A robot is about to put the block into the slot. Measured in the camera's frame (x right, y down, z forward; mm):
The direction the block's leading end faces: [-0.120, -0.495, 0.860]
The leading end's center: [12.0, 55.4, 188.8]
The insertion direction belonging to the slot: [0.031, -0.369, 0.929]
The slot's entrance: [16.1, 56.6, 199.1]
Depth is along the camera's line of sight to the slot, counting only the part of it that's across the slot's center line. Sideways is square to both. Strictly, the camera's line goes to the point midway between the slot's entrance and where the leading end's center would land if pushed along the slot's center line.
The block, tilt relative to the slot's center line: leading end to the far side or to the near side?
near side
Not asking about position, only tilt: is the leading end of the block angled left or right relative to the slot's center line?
left
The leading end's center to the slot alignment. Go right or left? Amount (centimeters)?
right, 0.34 cm
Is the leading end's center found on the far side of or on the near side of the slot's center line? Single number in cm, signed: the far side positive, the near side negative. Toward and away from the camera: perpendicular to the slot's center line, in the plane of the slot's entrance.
-0.52
